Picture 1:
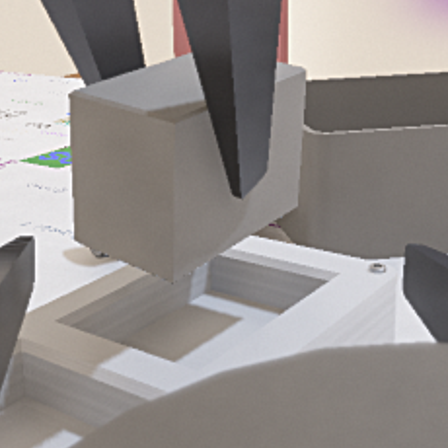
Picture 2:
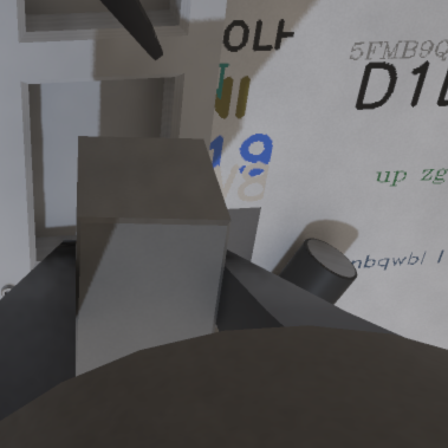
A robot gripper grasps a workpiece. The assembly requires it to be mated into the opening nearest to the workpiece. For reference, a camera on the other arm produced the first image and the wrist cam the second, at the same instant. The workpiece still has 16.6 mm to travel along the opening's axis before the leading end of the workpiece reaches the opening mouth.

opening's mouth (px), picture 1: (204, 296)
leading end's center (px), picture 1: (190, 225)
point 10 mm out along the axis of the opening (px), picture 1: (203, 259)
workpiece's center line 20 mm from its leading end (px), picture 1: (191, 153)
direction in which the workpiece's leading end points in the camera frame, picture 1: [0.00, 0.93, 0.37]
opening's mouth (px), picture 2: (101, 179)
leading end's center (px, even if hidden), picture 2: (134, 224)
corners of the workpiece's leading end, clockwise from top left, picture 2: (81, 137), (199, 140), (181, 299), (77, 297)
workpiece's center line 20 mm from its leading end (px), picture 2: (139, 268)
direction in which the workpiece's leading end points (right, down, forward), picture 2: [0.00, -0.48, 0.88]
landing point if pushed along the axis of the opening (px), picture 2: (124, 189)
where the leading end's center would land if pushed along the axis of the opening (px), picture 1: (192, 285)
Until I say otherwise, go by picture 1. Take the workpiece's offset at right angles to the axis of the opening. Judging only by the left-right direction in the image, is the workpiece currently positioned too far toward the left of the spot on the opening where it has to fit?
Yes
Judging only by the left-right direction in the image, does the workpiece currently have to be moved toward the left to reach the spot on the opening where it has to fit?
No
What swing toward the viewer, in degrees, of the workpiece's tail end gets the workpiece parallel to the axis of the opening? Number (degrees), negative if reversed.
-7.6
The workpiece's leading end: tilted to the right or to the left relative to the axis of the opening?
left
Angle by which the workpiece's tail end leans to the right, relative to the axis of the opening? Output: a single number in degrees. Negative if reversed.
2.6
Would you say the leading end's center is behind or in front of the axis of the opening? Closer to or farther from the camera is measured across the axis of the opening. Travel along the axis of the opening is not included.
behind
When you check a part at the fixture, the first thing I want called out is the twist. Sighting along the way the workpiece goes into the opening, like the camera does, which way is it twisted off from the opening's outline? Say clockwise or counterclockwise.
clockwise
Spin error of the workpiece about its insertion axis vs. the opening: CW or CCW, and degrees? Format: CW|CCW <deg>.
CW 1.6
